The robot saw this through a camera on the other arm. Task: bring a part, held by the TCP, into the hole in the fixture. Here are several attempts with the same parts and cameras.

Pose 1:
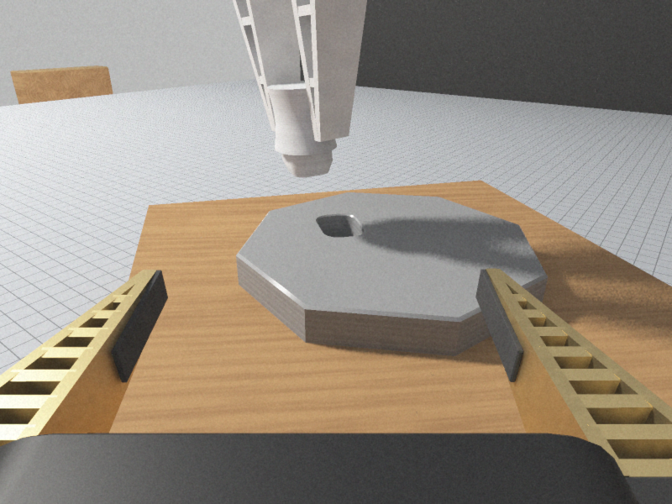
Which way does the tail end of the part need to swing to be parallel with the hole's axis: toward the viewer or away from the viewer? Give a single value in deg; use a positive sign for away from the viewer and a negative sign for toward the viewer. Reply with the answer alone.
-1.5
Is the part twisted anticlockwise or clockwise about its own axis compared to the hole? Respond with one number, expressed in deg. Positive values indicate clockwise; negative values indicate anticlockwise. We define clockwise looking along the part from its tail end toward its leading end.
-4.0
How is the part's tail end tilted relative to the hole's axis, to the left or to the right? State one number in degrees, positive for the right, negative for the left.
-4.8
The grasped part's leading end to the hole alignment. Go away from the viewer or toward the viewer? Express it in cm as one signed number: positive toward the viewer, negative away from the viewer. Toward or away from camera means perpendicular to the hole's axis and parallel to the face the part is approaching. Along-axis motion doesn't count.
-0.23
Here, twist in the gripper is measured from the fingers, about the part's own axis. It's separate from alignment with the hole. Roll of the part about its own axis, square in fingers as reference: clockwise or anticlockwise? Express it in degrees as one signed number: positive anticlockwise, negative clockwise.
-15.2
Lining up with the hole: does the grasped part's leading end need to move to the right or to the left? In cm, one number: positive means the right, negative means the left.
1.48
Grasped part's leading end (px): x=307, y=170
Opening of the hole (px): x=340, y=224

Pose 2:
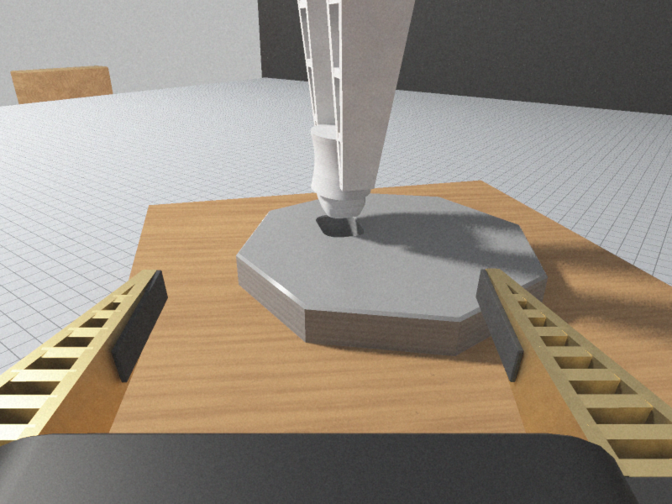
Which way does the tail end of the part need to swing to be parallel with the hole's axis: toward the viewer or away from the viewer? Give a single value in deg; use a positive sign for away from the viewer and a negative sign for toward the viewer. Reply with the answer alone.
0.0
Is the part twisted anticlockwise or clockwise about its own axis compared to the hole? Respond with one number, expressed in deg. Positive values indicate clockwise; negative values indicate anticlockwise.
0.0
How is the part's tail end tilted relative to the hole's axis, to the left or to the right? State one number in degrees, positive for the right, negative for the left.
0.0
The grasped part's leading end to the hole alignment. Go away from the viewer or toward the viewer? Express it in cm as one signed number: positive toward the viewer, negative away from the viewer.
0.00
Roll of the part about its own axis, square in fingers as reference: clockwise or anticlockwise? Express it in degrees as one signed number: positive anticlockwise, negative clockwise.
0.0
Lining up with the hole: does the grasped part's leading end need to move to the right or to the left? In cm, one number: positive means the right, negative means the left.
0.00
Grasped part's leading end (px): x=340, y=209
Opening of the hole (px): x=340, y=224

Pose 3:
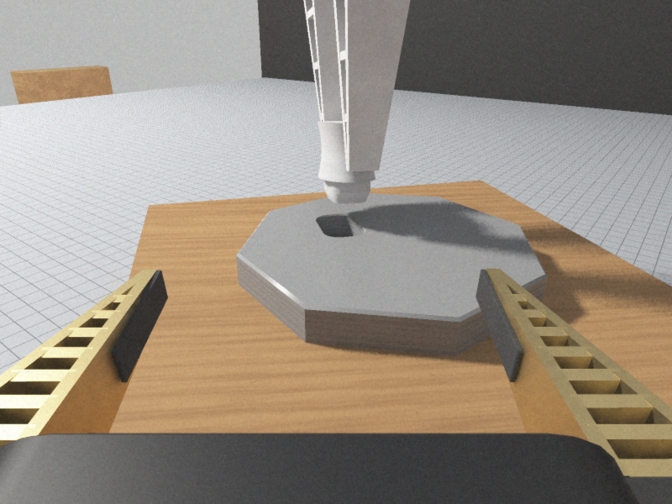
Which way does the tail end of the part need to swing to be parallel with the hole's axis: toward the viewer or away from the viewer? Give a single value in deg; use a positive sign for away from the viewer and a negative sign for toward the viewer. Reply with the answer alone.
-8.7
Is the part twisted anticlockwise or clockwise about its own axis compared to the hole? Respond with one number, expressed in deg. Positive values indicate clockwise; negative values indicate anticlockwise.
0.0
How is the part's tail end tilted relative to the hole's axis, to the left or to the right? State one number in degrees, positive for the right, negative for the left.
-0.7
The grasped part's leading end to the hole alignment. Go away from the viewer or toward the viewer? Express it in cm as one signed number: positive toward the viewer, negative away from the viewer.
0.96
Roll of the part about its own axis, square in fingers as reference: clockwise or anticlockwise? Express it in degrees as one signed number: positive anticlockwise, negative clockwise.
0.0
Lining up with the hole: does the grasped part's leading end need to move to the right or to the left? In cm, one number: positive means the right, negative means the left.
-0.28
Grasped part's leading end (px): x=346, y=199
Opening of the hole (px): x=340, y=224

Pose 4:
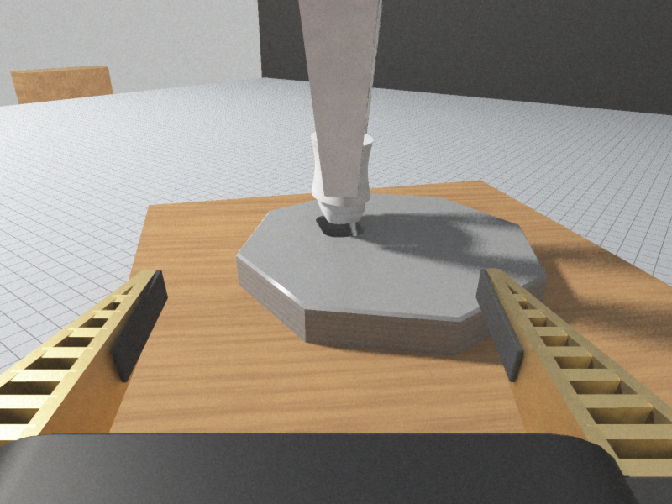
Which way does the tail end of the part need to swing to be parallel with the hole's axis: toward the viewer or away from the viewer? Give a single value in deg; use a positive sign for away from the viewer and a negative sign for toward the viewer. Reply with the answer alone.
0.1
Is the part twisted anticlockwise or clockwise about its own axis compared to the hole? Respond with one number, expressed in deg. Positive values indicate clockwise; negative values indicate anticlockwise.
0.0
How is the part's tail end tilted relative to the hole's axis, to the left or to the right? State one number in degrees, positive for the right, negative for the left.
0.2
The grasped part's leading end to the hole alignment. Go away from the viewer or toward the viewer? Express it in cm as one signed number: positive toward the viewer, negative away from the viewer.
-0.01
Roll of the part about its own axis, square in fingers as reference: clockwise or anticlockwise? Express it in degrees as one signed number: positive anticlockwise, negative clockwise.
20.6
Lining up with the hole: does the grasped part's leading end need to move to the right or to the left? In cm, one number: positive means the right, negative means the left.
0.00
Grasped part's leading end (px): x=340, y=214
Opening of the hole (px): x=340, y=224

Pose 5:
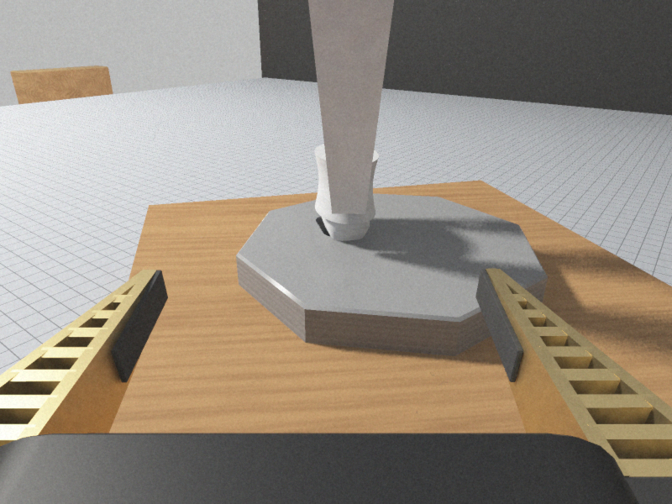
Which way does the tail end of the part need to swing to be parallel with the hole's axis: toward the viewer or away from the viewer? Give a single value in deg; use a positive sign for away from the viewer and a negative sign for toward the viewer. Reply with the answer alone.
1.3
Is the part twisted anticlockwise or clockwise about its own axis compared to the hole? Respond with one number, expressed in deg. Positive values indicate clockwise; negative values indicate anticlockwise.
0.5
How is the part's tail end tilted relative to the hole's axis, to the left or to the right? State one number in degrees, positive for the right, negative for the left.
0.5
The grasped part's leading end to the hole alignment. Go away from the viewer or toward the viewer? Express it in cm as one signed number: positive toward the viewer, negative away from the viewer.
-0.74
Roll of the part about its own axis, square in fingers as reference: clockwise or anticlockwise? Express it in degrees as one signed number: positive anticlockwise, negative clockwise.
16.1
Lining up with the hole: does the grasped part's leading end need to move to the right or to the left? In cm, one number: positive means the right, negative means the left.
-0.20
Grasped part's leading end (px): x=344, y=230
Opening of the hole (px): x=340, y=224

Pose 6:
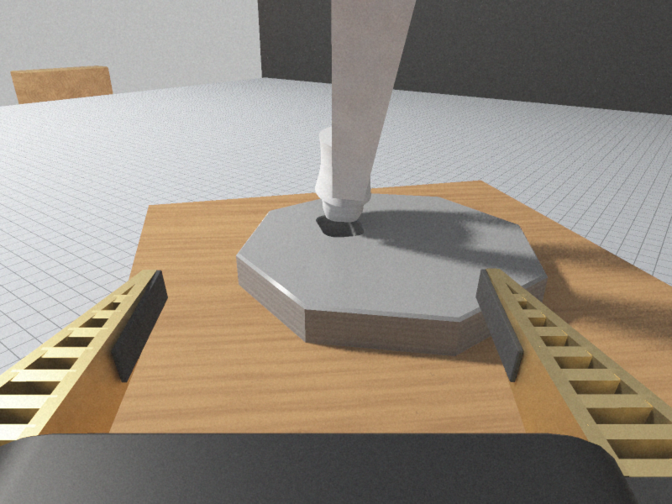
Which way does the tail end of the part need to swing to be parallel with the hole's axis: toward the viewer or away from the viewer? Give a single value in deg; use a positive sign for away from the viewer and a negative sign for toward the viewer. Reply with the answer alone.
5.0
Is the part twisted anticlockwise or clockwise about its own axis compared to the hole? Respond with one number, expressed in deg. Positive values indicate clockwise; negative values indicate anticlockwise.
10.7
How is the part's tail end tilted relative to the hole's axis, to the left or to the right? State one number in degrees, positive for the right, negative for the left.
5.0
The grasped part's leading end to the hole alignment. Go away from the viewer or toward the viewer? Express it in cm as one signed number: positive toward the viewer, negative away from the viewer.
0.63
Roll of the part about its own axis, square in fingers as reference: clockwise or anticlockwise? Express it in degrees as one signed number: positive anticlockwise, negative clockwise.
5.3
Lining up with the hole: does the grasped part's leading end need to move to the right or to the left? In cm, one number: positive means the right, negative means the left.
-0.02
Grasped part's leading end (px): x=340, y=211
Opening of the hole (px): x=340, y=224

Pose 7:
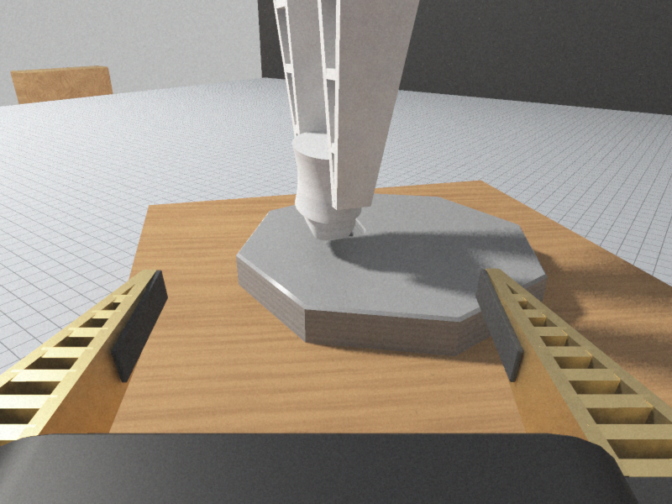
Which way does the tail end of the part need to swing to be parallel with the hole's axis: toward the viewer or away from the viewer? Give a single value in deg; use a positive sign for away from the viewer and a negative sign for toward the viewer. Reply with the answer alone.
4.9
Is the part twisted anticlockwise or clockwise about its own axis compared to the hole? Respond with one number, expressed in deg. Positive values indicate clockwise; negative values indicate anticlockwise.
-2.8
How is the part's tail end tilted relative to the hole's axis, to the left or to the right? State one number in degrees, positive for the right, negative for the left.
-0.6
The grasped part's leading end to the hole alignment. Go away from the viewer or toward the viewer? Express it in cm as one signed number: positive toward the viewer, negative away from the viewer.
-2.32
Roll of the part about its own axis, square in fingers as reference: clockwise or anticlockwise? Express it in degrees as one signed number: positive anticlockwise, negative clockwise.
-3.3
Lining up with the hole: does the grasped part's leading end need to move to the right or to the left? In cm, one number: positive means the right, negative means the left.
0.54
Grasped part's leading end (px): x=328, y=227
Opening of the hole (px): x=340, y=224

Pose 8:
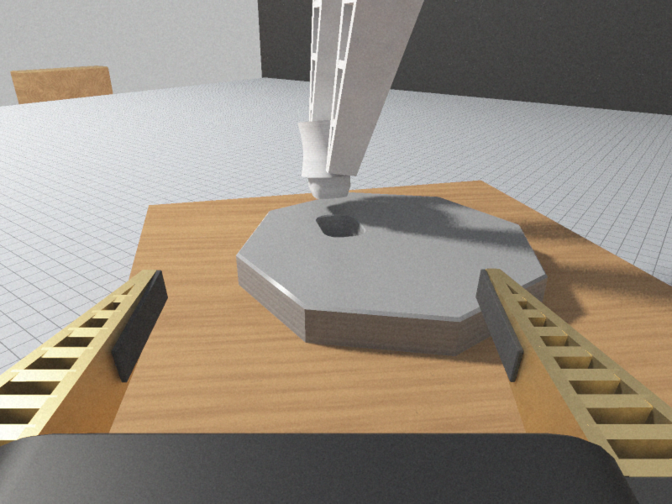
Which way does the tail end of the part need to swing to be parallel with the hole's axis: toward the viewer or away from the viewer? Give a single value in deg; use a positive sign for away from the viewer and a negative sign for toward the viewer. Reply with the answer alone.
-11.5
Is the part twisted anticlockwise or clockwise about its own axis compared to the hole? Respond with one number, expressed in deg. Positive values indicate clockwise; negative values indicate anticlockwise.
3.5
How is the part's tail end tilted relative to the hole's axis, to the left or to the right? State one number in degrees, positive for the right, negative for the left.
-3.7
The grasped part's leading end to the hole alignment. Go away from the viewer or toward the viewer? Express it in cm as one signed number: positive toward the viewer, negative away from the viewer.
1.86
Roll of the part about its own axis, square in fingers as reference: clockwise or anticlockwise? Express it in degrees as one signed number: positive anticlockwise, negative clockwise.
-3.4
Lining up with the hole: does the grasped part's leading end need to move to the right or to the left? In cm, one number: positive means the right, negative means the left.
0.53
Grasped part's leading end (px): x=329, y=195
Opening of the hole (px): x=340, y=224
